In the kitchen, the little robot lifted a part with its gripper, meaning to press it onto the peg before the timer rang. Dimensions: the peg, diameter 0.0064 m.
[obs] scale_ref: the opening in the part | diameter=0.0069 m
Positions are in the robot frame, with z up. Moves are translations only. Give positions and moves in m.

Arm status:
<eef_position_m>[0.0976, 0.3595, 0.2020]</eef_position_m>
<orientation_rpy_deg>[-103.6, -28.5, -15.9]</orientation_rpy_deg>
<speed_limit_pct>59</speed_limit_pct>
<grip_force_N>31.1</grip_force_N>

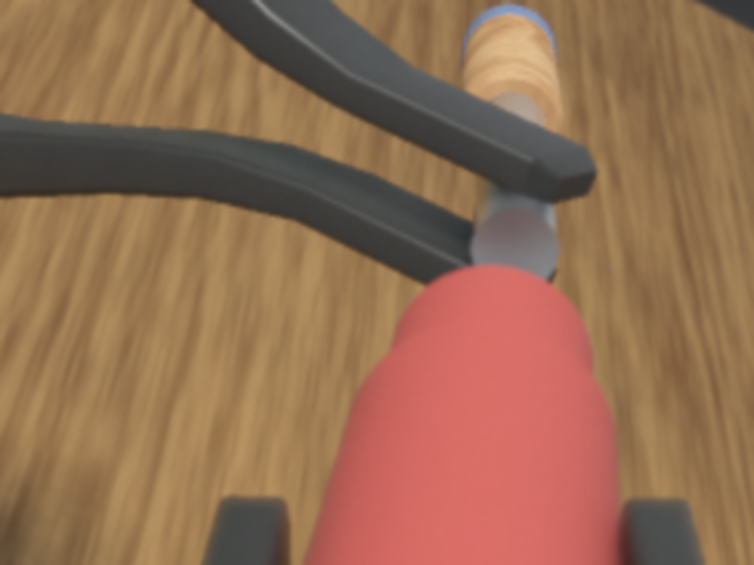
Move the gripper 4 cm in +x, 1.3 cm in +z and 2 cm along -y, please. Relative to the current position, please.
[0.0400, -0.0200, 0.0130]
